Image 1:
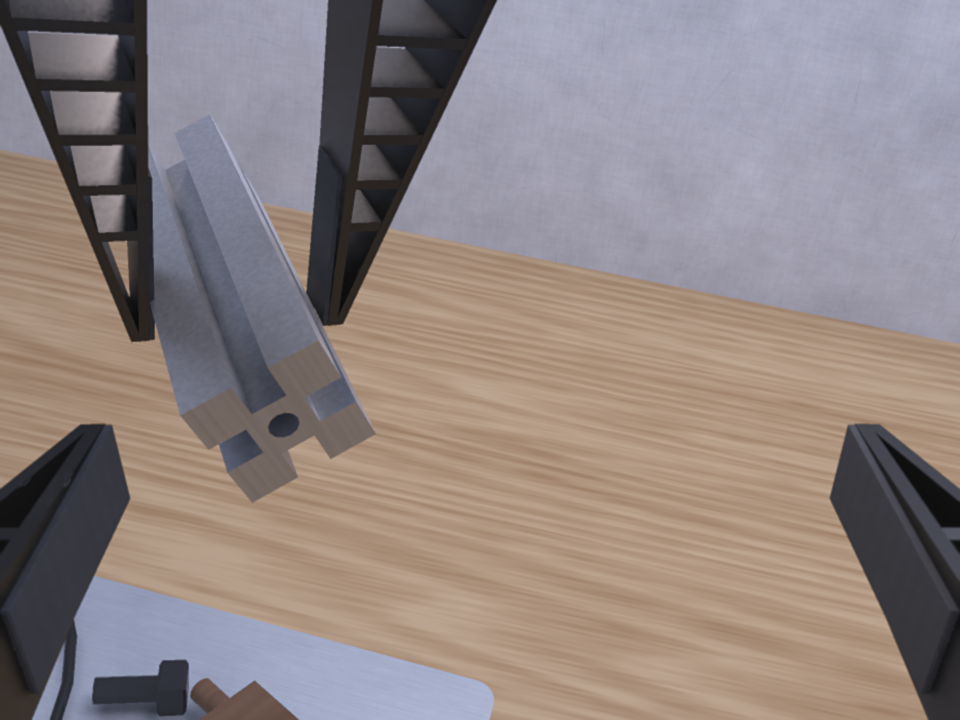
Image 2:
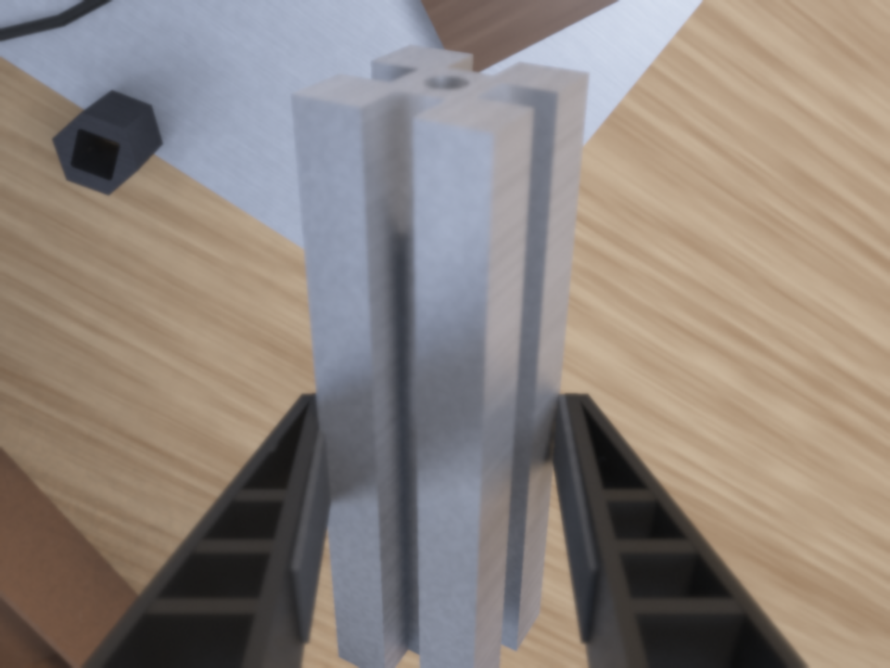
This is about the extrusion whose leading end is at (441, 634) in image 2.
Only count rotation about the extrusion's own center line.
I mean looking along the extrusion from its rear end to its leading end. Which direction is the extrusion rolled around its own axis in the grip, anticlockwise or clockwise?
Clockwise
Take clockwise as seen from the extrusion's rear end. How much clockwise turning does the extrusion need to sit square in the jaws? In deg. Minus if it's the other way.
-30
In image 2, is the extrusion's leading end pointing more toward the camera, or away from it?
Away
